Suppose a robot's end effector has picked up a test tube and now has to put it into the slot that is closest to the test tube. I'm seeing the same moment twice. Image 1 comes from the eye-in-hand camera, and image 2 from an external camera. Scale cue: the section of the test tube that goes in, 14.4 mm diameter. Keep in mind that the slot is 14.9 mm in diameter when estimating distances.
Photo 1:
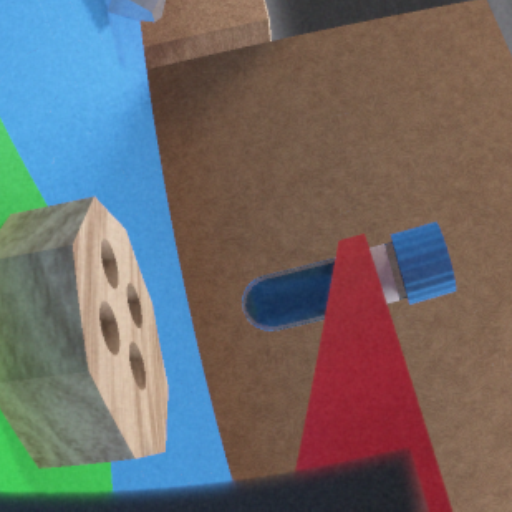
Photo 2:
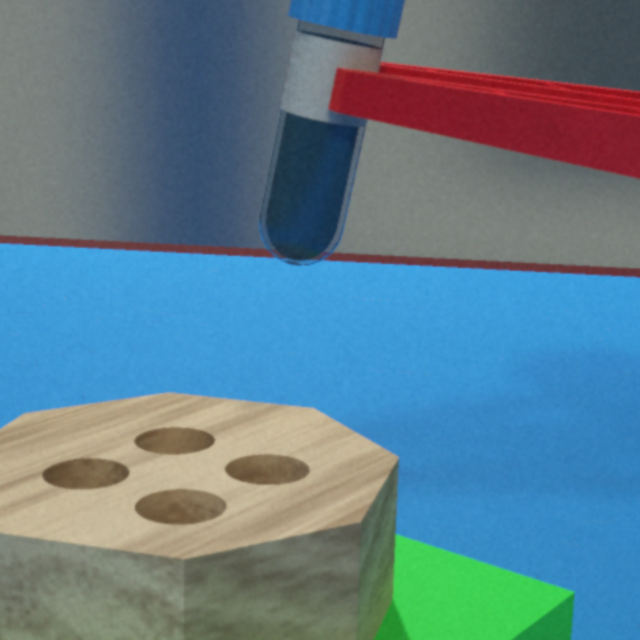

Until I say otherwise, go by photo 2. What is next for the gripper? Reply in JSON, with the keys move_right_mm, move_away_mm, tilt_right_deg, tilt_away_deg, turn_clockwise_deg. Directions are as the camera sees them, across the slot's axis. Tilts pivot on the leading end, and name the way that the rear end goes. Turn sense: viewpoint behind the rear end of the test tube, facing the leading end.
{"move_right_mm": -3.7, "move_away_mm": -1.7, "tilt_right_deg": -10, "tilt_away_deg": 1, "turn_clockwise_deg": 0}
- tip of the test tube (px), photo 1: [244, 308]
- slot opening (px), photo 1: [109, 328]
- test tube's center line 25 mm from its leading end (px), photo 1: [340, 285]
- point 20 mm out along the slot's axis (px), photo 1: [181, 314]
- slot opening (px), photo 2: [267, 469]
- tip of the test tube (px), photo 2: [292, 263]
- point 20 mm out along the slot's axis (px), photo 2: [269, 359]
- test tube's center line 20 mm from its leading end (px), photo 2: [317, 148]
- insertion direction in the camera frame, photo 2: [-0.02, 0.97, 0.25]
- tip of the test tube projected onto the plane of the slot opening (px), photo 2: [288, 466]
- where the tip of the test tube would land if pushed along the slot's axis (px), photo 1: [107, 336]
